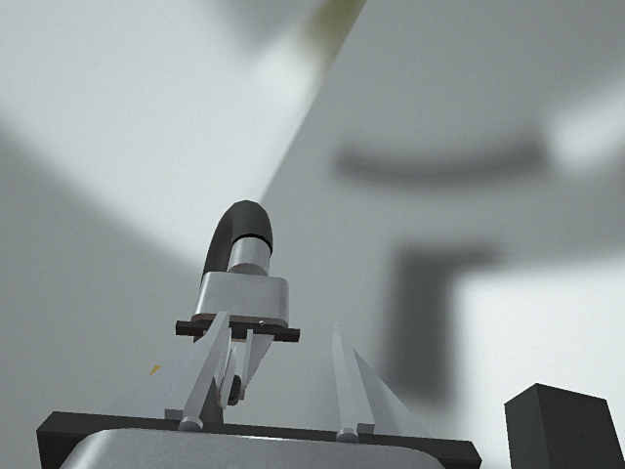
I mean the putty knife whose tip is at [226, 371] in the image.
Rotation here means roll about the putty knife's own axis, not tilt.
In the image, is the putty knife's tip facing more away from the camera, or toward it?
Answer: toward
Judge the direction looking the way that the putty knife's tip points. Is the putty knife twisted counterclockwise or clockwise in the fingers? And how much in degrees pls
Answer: counterclockwise, 7°
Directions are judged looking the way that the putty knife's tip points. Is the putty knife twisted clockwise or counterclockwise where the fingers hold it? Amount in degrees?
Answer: counterclockwise, 7°
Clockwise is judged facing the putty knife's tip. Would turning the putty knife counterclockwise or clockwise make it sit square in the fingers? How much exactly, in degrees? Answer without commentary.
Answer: counterclockwise, 7°
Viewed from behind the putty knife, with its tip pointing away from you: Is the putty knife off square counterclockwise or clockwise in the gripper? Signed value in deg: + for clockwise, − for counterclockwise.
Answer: -7
